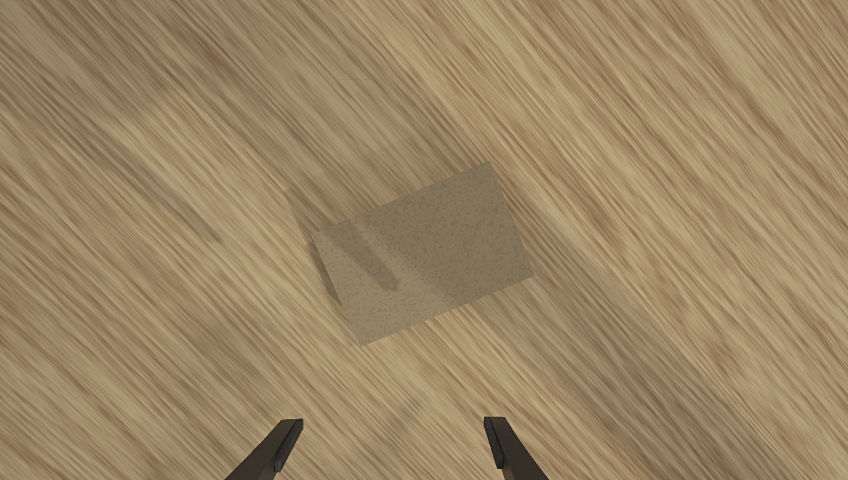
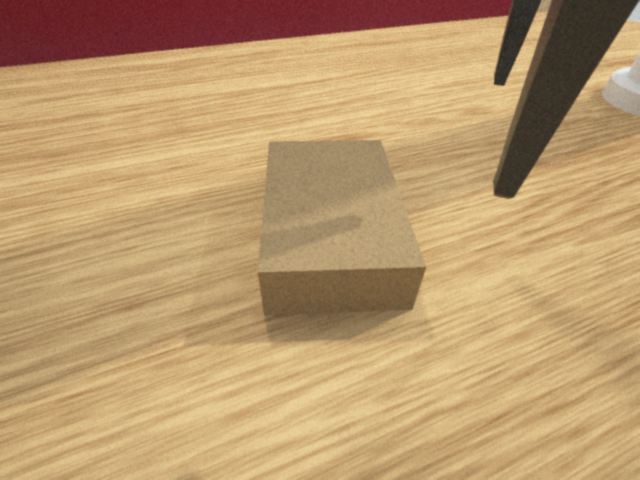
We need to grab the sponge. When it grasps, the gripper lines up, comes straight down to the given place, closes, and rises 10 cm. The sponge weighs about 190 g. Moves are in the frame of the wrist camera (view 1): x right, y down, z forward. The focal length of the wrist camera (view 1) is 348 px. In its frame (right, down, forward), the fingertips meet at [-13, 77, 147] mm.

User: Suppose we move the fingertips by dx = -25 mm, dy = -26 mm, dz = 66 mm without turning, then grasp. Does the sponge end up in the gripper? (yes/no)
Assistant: no

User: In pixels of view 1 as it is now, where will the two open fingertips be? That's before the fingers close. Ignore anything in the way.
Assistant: [299, 323] and [423, 322]
